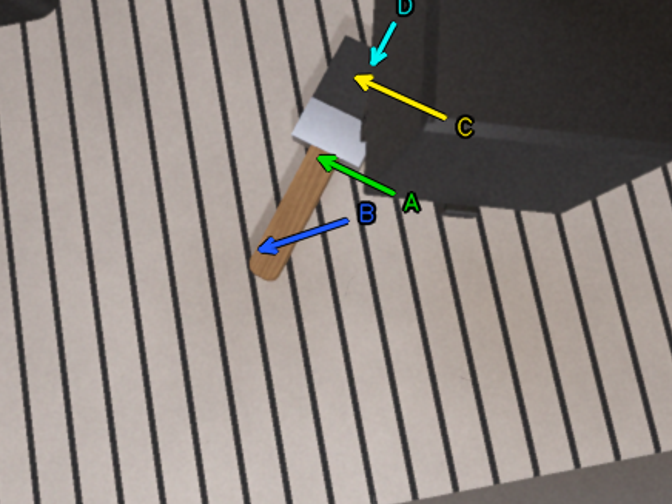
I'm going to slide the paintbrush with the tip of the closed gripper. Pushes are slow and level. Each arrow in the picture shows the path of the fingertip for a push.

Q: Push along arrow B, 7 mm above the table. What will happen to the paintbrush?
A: It slides, and turns clockwise by about 15° (seen from above).
